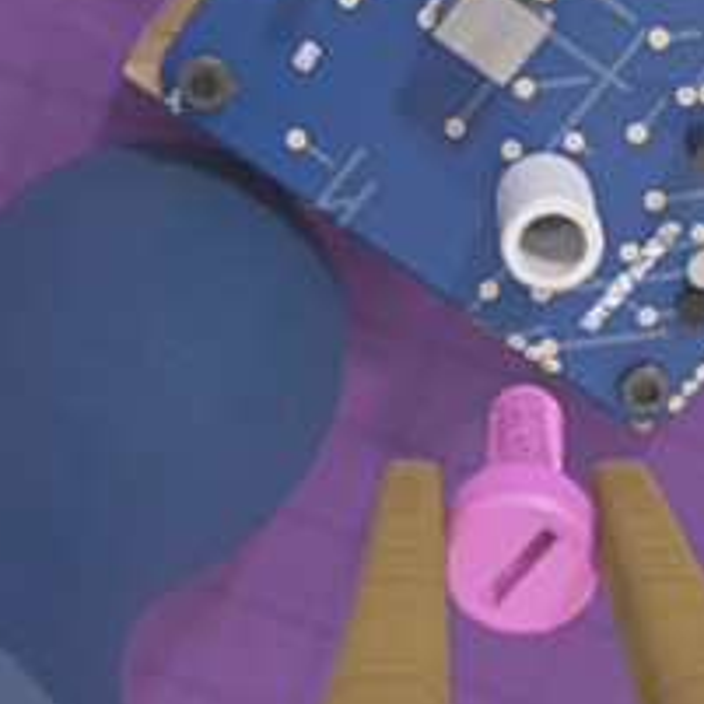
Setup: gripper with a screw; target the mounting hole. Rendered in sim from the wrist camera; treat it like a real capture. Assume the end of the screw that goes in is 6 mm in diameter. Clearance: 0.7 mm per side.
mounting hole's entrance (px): x=552, y=245
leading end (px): x=525, y=417
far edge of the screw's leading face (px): x=530, y=448
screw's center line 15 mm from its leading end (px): x=521, y=512
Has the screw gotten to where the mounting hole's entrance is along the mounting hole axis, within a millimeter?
no
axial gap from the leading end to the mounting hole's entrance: 37.9 mm
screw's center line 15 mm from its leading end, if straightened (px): x=537, y=513
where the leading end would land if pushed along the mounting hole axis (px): x=504, y=240
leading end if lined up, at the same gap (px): x=585, y=422
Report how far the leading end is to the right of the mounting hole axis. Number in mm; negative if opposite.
-4.8
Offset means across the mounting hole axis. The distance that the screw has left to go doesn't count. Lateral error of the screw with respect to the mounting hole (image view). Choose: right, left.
Left
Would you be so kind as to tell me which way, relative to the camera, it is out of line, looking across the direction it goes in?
Toward the camera
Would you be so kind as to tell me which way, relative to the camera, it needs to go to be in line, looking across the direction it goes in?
Away from the camera
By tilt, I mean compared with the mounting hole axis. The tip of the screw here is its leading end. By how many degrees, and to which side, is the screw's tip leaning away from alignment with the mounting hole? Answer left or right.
4 degrees, right
